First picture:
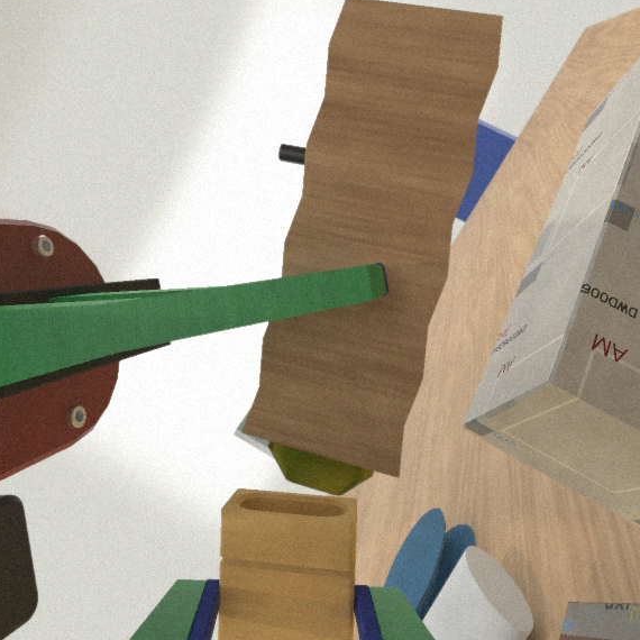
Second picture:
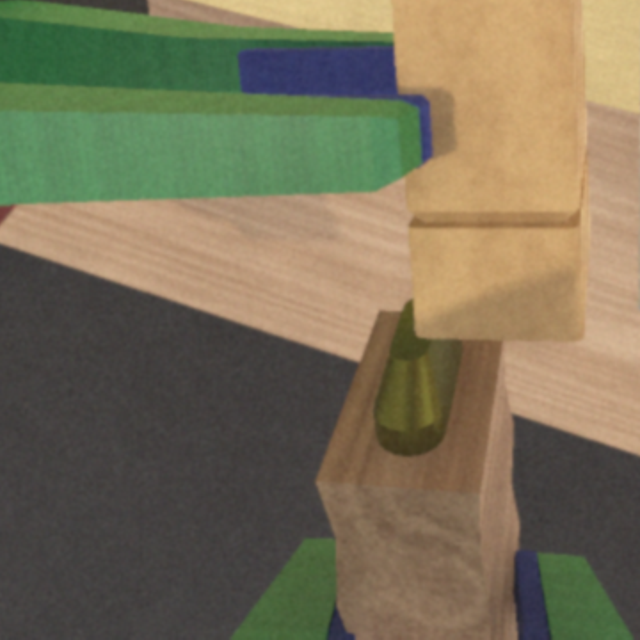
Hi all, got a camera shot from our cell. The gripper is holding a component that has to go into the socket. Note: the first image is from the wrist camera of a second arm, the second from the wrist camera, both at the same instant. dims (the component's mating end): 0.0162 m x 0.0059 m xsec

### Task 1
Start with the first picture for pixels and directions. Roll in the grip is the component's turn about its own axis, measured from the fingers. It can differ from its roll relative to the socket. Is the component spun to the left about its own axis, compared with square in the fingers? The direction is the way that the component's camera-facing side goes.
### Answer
No

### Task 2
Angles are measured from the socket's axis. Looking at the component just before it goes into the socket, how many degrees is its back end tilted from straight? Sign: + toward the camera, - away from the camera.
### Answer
+3°

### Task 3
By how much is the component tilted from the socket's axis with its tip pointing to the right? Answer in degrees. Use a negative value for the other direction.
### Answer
-11

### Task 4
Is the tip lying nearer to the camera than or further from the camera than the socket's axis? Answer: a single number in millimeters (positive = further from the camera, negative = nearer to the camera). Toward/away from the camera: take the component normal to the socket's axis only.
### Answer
-9.8

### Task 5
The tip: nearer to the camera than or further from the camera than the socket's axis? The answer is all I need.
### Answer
Nearer
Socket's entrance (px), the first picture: [291, 504]
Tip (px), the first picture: [313, 485]
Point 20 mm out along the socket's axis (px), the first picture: [294, 384]
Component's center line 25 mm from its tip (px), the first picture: [351, 322]
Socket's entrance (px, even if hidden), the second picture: [514, 277]
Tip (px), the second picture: [415, 326]
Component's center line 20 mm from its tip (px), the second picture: [434, 503]
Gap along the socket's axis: 6.4 mm
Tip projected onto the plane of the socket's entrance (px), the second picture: [410, 254]
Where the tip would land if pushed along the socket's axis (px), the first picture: [312, 528]

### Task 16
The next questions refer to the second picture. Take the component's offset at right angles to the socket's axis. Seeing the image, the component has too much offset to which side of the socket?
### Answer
The left

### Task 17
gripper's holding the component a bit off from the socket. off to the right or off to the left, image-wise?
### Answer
to the left
